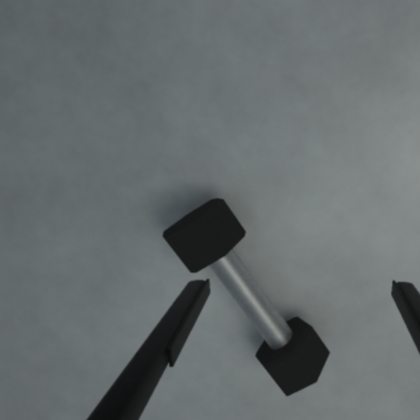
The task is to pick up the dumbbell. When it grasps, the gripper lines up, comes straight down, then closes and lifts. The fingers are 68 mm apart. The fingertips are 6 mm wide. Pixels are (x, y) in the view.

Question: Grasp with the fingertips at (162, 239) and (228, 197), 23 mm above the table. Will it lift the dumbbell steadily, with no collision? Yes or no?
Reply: No
